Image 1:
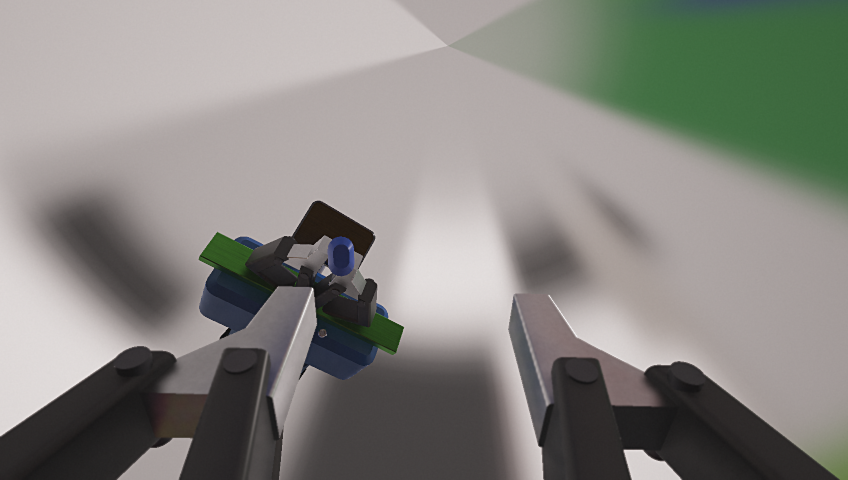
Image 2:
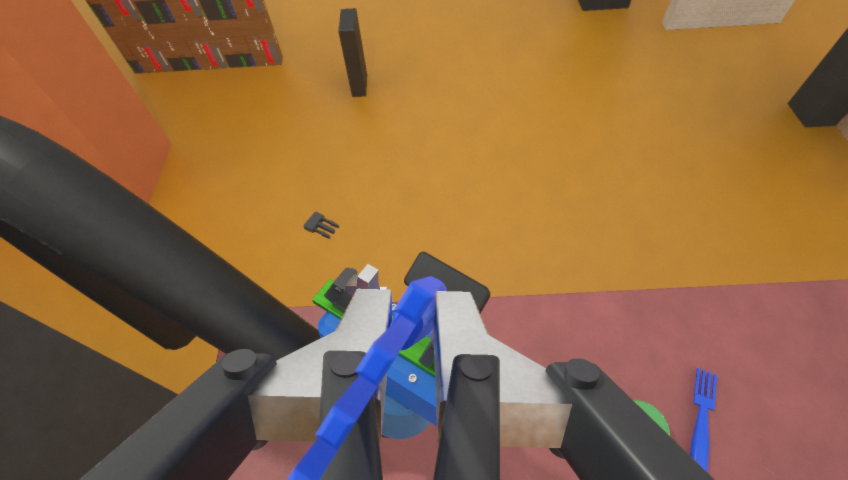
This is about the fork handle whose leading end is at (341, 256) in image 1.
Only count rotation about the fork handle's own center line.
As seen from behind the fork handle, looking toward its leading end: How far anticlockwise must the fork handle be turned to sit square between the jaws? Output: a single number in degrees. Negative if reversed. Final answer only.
31

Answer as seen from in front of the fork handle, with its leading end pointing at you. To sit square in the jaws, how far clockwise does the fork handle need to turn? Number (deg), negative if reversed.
31

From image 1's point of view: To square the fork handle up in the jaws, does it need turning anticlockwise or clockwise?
clockwise
